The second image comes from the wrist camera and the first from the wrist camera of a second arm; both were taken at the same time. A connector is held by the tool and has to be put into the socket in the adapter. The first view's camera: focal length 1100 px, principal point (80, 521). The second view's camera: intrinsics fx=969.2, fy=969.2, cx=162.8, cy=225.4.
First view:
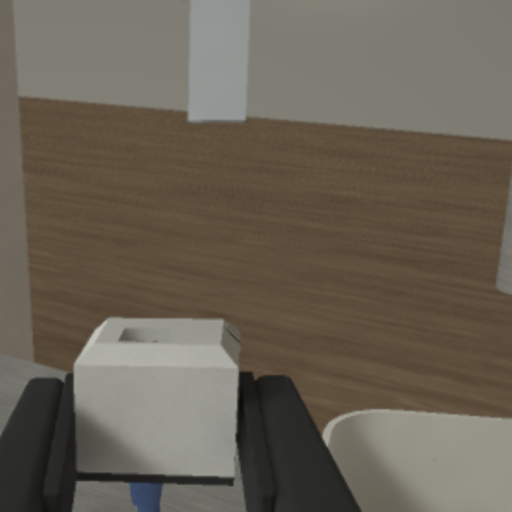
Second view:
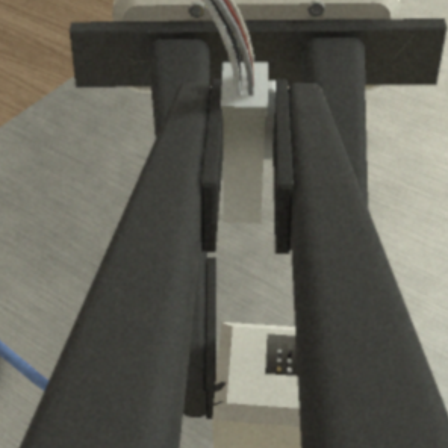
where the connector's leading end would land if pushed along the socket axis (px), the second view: (240, 298)
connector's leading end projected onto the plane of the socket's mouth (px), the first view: (210, 356)
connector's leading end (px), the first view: (216, 121)
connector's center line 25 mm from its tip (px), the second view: (244, 101)
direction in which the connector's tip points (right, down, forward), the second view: [0.05, 0.64, 0.77]
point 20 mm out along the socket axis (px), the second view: (290, 293)
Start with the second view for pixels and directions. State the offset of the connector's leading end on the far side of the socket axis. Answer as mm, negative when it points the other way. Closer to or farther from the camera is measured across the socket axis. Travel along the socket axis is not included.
12.5
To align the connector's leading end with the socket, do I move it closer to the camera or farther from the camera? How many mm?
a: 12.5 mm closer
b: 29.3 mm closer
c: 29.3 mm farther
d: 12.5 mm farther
a
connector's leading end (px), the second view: (242, 205)
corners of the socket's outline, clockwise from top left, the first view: (124, 327), (174, 328), (170, 342), (117, 341)
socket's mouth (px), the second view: (284, 354)
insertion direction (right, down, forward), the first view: [0.02, 0.93, 0.37]
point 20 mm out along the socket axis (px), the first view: (147, 185)
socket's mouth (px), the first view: (146, 334)
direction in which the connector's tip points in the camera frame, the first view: [0.02, 0.93, 0.37]
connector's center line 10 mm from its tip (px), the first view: (219, 28)
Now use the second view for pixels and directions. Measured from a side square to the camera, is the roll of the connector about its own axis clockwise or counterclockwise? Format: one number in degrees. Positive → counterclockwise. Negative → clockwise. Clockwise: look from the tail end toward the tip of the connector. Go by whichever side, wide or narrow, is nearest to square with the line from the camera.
0
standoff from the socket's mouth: 28.3 mm
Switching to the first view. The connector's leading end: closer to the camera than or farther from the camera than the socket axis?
closer
